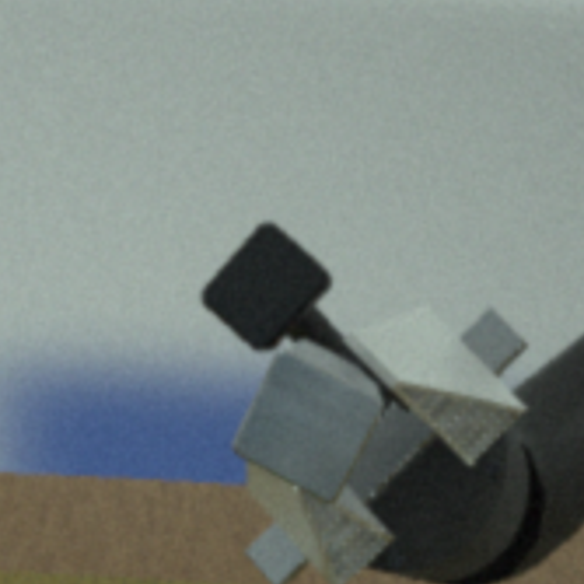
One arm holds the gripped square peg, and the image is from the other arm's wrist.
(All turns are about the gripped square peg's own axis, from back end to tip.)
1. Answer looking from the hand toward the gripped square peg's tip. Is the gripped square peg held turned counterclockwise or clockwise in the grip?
clockwise
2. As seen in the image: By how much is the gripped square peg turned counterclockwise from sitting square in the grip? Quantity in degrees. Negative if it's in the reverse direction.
17
